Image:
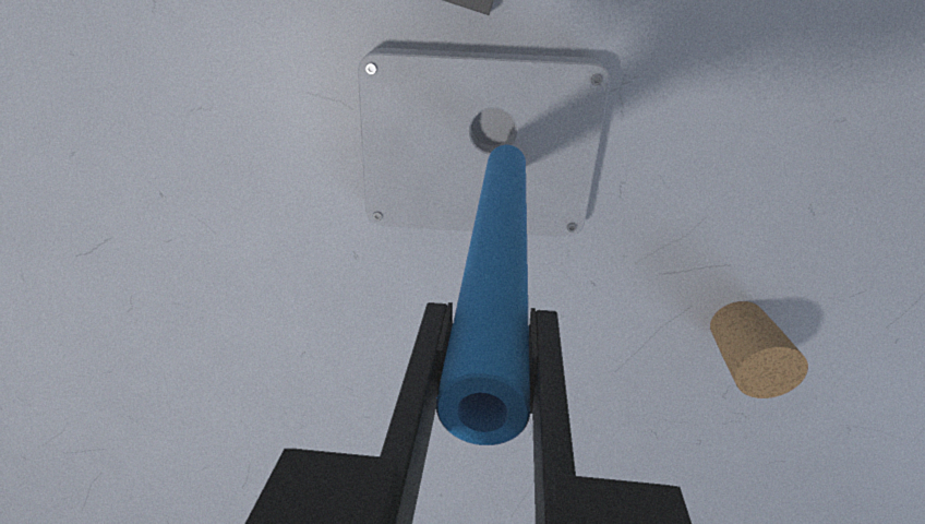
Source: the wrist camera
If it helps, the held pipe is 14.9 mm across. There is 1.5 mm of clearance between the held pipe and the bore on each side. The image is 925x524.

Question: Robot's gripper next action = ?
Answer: Swing the held pipe's back end 3° right and 4° away from the camera, pivoting on its tip. Shift the held pipe 0.0047 m left and 0.0099 m towards the camera. Then slide it straight in.
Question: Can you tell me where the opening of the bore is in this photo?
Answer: (492, 131)
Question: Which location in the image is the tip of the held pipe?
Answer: (506, 163)
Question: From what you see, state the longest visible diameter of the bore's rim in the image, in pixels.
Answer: 45
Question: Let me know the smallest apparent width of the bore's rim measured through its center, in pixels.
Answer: 44
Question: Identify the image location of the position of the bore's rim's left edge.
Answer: (470, 133)
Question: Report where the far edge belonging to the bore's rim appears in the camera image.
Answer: (494, 153)
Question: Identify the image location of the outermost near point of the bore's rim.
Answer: (491, 108)
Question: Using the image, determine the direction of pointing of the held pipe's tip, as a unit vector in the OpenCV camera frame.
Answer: [0.12, -0.45, 0.88]
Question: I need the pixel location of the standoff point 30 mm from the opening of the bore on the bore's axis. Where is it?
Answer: (493, 156)
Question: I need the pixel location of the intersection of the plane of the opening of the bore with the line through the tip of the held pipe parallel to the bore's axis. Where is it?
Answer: (505, 154)
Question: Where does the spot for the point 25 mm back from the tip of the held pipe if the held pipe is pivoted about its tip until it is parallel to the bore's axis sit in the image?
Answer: (508, 188)
